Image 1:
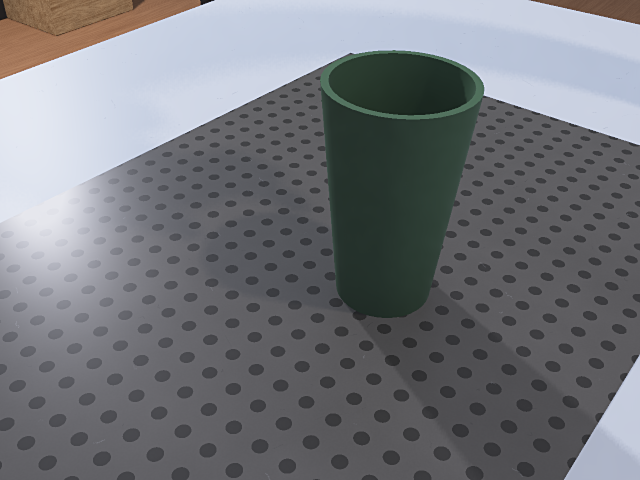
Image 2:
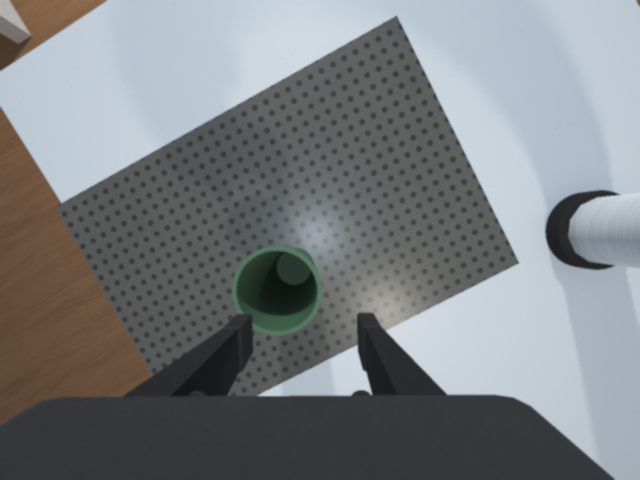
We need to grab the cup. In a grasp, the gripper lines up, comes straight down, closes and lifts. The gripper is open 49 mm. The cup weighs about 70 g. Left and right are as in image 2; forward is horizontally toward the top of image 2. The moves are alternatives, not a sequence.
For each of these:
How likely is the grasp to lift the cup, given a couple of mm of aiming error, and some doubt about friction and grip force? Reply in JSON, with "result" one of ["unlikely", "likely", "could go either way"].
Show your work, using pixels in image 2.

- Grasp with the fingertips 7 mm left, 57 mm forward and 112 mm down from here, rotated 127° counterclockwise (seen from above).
Open fingertips: (289, 196) and (323, 239)
Their height above the table: 80 mm
Way in: clear.
Between the pads: nothing. They close 10 mm to the side of it.
Answer: {"result": "unlikely"}

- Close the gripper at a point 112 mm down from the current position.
Open fingertips: (287, 281) and (341, 280)
Their height above the table: 79 mm
Way in: clear.
The fingers overlap it by 36 mm from their tips.
Width at the pads: 5 mm
Once gripped, the pads press on it about 10° from head-on.
Weight: about 70 g
Center of mass: (287, 276), 31 mm horizontally from the middle of where it's gripped
The pads can hold that.
Answer: {"result": "likely"}

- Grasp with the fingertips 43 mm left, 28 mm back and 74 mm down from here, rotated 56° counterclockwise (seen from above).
Open fingertips: (239, 354) and (273, 302)
Their height above the table: 118 mm
Way in: clear.
Between the pads: nothing. They close 3 mm short of it.
Answer: {"result": "unlikely"}

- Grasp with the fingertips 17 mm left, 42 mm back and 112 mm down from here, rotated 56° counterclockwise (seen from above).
Open fingertips: (281, 347) and (310, 304)
Their height above the table: 79 mm
Way in: a finger hits the cup at (312, 310).
Answer: {"result": "unlikely"}

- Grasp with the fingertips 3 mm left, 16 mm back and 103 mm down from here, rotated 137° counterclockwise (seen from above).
Open fingertips: (290, 283) and (331, 320)
Their height above the table: 88 mm
Way in: clear.
The fingers overlap it by 27 mm from their tips.
Width at the pads: 7 mm
Once gripped, the pads press on it about 10° from head-on.
Weight: about 70 g
Center of mass: (287, 276), 32 mm horizontally from the middle of where it's gripped
The pads can hold that.
Answer: {"result": "likely"}
